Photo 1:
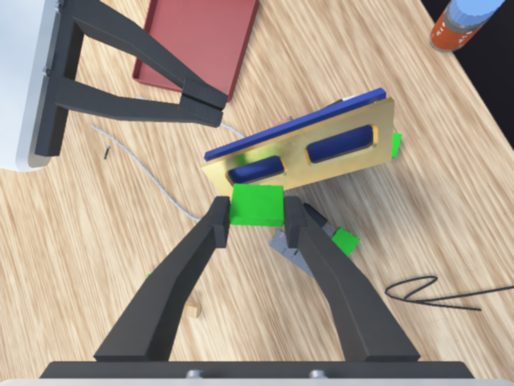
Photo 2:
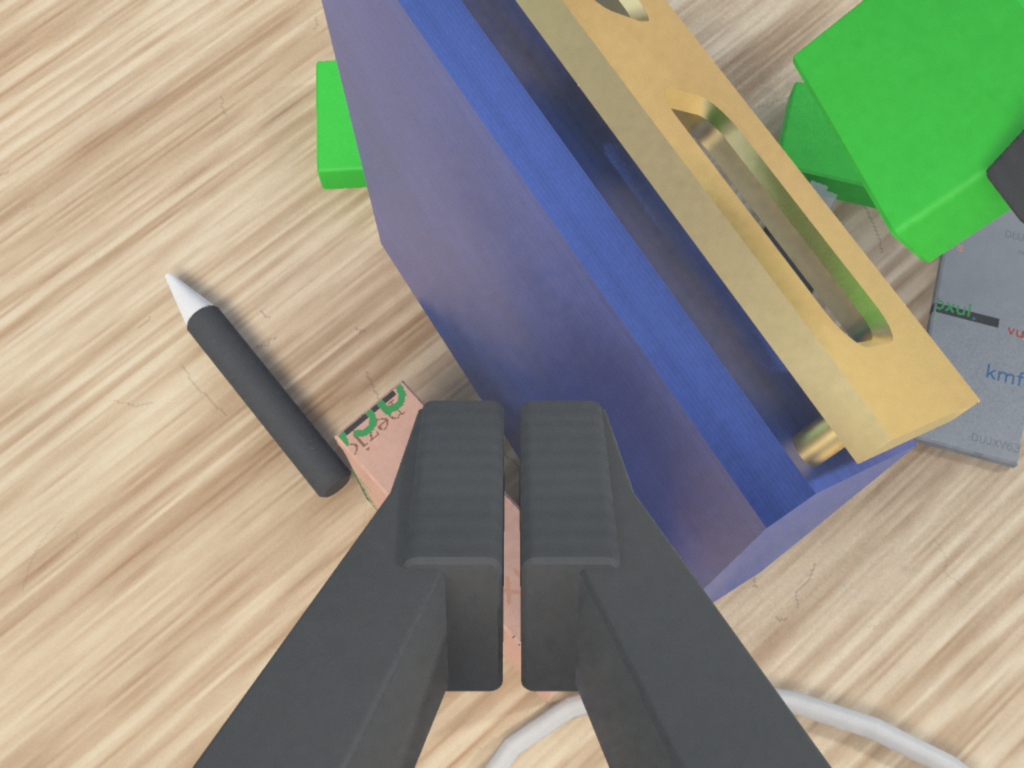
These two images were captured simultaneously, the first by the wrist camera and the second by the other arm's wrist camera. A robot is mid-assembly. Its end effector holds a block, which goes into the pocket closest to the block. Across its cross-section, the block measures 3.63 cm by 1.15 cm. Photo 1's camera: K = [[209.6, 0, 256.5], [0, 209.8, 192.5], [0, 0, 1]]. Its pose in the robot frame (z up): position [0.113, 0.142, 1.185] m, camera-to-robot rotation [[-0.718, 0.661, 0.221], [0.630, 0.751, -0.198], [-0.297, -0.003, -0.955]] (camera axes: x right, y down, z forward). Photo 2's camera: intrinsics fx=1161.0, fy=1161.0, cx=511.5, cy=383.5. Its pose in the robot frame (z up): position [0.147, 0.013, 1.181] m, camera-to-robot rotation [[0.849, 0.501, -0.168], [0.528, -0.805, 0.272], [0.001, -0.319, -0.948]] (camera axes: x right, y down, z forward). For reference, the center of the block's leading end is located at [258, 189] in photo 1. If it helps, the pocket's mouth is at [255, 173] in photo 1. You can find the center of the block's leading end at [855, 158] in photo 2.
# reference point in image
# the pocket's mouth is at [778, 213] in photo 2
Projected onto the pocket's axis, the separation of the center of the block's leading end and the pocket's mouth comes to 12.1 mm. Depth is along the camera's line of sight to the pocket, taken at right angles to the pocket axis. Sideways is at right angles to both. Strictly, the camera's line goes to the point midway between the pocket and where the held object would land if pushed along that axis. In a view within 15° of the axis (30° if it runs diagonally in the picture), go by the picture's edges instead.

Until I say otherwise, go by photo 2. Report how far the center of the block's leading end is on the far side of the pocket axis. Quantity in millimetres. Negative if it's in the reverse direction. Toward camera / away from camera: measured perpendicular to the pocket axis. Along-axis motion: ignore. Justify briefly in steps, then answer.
Photo 2: leading end at [855, 158], pocket at [778, 213]
Photo 1: leading end at [258, 189], pocket at [255, 173]
Let g be the gap along the axis, d the offset away from photo 2's camera, and s the offset downward in photo 2
s ≈ 1.2 mm
In photo 2 it looks 12.9 mm out along the axis: 0.97 g + 0.25 d = 12.9
In photo 1 it looks 2.1 mm across the axis (right is positive): 0.63 d - 0.78 s = 2.1
Solving: g = 12.1 mm, d = 4.8 mm
Final answer: 4.8
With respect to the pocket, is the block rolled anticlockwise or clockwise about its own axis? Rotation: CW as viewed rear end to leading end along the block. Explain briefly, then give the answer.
Across its leading end, its midline runs from [808, 77] to [907, 248]
Matched to the pocket, that would run from [789, 61] to [923, 259]
So it's rolled about 23° clockwise
Final answer: Clockwise
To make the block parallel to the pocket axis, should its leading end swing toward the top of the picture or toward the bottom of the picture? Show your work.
Leading end at [855, 158]
20 mm back along its center line: [981, 66]
If it were straight, that would be at [973, 55]
The difference has a component of 13.7 px toward the bottom of the picture
At about 7.48 px/mm, that's 13.7 / 7.48 = 1.8 mm
Its rear end leans asin(1.8 / 20) = 5° that way, so its leading end points toward the top of the picture
Final answer: Down
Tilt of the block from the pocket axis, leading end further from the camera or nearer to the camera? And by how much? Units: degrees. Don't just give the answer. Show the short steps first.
If it were straight, the block would be seen about 80° from end-on
It's seen about 82° from end-on
Its rear end leans 82 - 80 = 2° further from the camera, so its leading end points nearer to the camera
Final answer: 2 degrees nearer
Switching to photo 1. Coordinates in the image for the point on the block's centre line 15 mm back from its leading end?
[257, 205]
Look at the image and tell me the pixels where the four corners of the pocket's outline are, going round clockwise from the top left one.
[225, 173], [278, 156], [286, 174], [236, 189]
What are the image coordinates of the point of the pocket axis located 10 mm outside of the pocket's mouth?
[255, 182]
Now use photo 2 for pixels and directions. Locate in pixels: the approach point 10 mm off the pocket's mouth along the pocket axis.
[833, 166]
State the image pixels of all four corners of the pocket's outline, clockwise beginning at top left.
[664, 94], [718, 108], [890, 330], [849, 337]
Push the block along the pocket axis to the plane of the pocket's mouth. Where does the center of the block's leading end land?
[790, 213]
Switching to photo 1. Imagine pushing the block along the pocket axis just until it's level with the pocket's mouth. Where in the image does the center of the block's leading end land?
[258, 178]
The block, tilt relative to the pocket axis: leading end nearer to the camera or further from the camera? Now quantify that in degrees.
5 degrees nearer
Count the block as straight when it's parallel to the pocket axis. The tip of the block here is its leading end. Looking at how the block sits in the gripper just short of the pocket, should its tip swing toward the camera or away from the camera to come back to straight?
Its tip should swing 5° away from the camera.
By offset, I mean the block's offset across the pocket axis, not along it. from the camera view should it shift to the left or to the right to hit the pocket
to the left
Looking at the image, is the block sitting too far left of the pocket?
No
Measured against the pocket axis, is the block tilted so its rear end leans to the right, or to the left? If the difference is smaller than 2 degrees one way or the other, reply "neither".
Left
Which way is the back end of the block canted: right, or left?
It's canted left.
